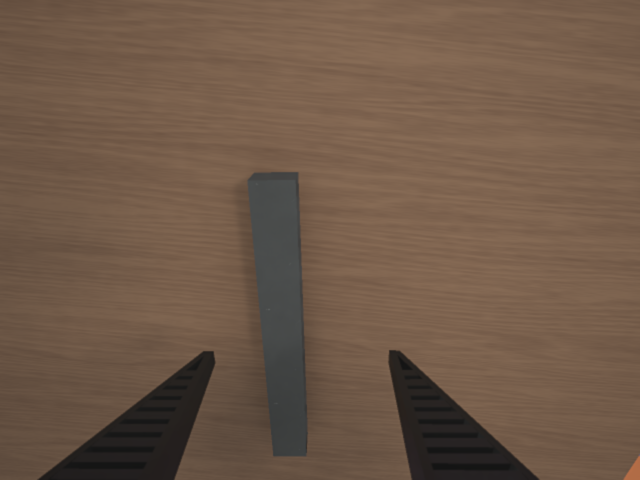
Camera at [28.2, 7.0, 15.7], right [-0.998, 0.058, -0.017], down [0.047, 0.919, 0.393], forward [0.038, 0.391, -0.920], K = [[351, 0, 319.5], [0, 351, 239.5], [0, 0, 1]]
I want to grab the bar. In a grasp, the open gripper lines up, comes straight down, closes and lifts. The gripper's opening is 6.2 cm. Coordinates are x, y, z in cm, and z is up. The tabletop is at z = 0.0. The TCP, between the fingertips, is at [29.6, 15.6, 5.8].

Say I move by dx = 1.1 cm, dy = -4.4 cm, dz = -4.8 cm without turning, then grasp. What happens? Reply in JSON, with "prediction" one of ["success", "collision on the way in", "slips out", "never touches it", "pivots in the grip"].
{"prediction": "success"}

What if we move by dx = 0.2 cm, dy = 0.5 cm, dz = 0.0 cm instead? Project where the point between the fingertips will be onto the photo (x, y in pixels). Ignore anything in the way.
[295, 368]
